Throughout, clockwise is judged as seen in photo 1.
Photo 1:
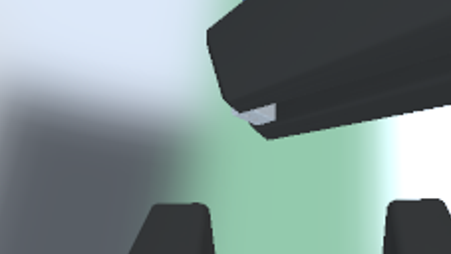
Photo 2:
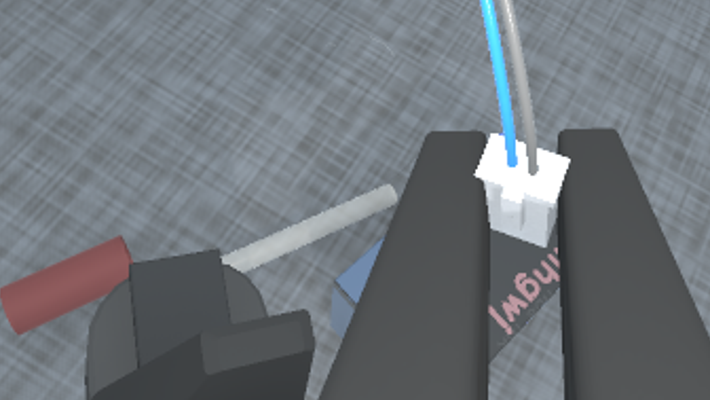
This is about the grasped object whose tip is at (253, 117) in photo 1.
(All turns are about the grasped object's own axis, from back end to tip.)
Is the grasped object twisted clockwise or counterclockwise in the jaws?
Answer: Counterclockwise
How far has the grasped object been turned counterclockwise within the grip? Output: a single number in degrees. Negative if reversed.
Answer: 21
